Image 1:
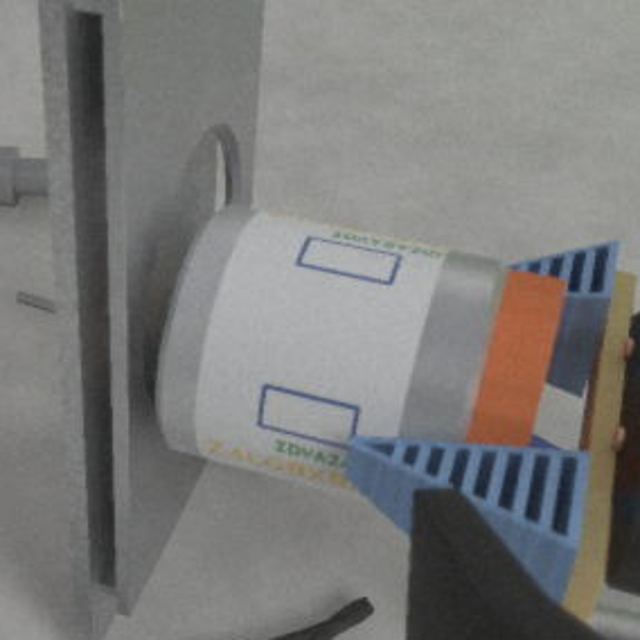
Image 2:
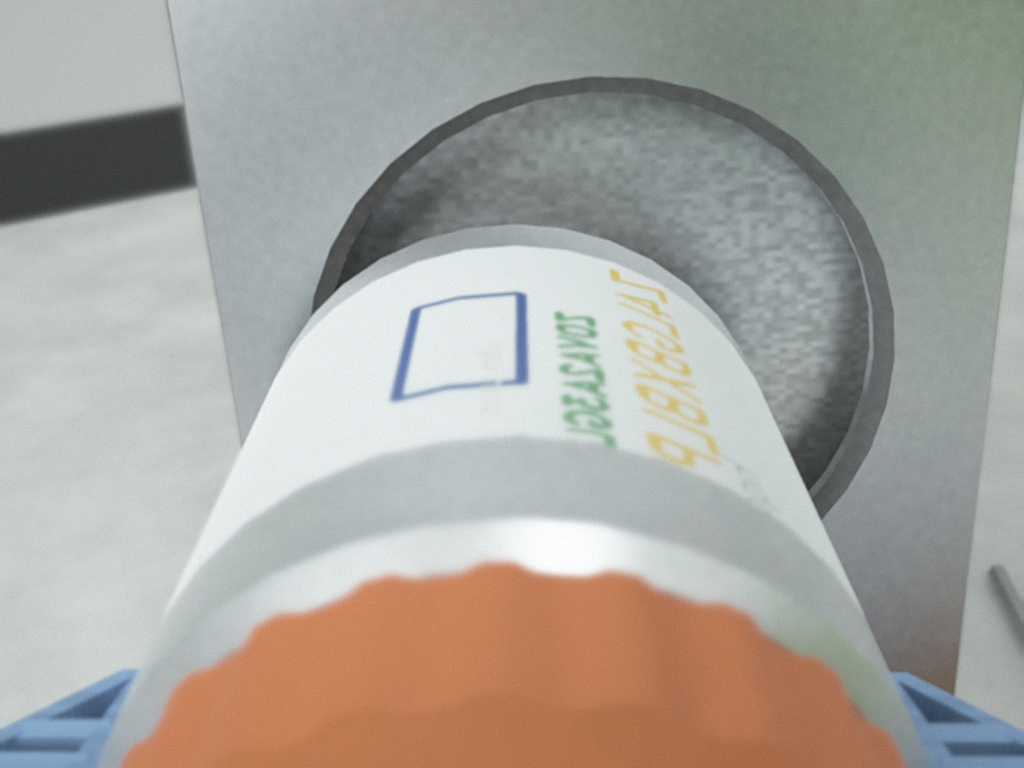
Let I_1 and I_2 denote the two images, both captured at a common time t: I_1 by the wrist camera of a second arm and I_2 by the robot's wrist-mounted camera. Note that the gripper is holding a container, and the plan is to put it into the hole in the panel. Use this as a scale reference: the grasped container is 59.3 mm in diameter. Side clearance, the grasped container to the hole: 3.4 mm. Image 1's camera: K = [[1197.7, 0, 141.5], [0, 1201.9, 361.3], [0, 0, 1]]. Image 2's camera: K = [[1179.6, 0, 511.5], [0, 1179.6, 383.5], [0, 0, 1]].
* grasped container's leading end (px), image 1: (197, 326)
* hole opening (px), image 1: (196, 268)
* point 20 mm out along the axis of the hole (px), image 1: (275, 286)
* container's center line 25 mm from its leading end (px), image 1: (298, 350)
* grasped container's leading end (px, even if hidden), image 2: (515, 459)
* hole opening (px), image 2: (599, 374)
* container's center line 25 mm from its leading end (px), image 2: (514, 574)
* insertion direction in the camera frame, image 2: [0.00, -0.40, 0.91]
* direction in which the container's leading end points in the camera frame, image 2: [0.00, -0.40, 0.91]
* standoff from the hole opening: 4.3 mm
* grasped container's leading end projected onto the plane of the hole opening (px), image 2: (515, 443)
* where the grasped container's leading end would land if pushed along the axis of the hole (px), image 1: (180, 322)

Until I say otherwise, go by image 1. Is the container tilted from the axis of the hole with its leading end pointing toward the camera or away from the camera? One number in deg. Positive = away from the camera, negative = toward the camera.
0

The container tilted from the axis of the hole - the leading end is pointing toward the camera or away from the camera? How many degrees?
0 degrees

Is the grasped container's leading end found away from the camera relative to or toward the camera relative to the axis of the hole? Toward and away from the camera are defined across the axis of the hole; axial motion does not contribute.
toward

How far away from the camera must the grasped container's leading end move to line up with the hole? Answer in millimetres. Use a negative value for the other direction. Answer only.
3.2

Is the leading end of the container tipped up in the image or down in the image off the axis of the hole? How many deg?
0 degrees

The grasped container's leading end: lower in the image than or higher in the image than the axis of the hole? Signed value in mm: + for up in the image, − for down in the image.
-13.4

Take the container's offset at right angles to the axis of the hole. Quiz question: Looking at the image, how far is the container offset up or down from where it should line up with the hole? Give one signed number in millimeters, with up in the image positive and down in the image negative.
-13.4 mm

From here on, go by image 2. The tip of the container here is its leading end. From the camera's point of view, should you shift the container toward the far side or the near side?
The near side

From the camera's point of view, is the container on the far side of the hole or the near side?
The far side
